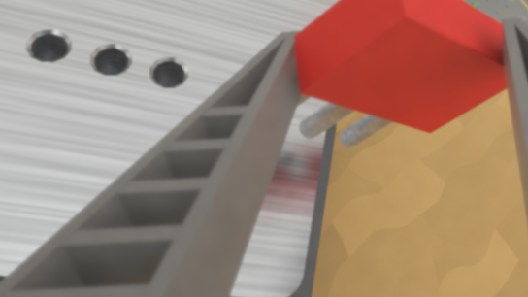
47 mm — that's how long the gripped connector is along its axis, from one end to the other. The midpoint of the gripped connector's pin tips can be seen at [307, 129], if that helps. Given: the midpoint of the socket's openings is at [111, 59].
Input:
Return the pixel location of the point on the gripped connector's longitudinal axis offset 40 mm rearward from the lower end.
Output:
[438, 41]

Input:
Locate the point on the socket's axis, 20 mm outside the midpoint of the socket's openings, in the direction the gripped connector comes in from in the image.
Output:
[109, 13]

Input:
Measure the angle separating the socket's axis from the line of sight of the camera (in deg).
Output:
27.0°

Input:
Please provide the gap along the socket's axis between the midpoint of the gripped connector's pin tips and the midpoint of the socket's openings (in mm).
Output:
10.7 mm

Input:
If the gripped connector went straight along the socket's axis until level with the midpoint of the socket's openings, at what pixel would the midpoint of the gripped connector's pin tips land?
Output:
[296, 145]

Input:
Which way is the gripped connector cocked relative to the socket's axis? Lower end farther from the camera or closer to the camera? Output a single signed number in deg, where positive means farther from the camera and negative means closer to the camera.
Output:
-13.2

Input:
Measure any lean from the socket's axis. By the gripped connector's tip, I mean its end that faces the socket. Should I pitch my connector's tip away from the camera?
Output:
Yes.

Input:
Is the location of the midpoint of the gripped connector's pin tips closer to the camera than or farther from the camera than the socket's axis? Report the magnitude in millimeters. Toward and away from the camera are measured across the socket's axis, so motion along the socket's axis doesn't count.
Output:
closer, 11.6 mm

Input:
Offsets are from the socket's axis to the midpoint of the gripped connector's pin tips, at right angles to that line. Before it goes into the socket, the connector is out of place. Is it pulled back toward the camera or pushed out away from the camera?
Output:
Pulled back

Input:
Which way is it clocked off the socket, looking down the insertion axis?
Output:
Counterclockwise

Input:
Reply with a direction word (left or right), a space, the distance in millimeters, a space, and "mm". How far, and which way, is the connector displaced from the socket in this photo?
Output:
right 43.5 mm

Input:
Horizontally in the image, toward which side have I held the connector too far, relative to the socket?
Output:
The right.
